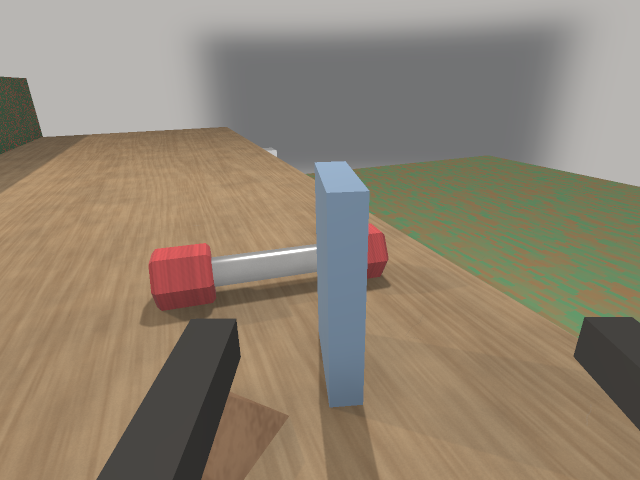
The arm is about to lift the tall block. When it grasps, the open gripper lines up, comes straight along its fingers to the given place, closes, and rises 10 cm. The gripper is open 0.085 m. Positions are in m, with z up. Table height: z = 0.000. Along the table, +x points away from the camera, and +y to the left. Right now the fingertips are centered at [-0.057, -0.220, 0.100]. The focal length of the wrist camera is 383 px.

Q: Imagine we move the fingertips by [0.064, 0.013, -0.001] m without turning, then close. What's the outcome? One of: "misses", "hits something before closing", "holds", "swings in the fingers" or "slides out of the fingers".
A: misses

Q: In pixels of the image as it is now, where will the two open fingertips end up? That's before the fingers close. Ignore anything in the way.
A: [238, 243] and [444, 241]
